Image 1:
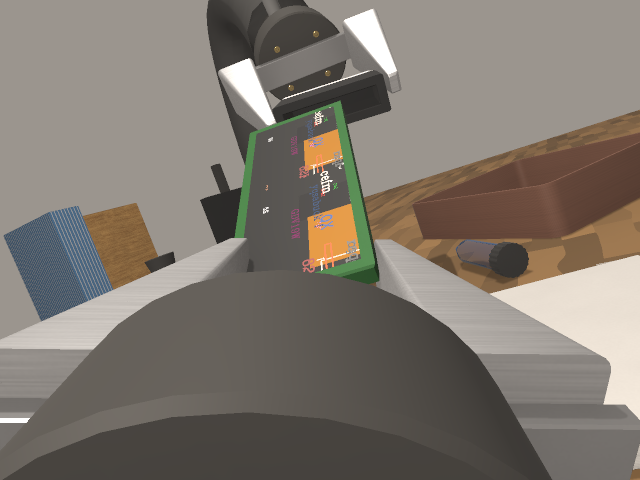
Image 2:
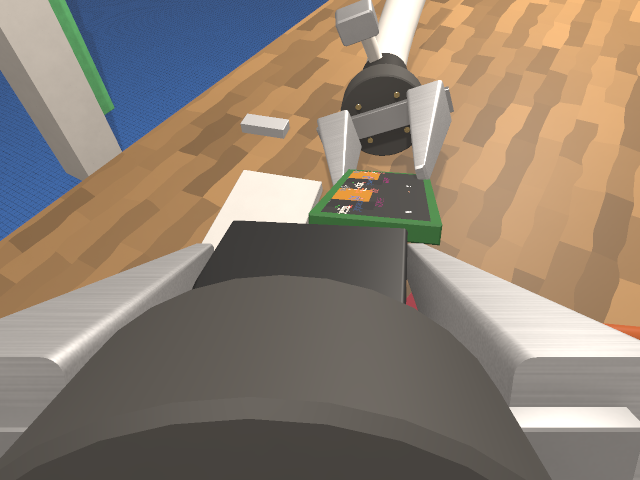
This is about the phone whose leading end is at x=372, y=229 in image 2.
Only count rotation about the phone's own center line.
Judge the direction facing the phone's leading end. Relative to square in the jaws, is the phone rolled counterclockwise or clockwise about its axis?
Clockwise

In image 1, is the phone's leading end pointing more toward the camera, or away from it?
Away
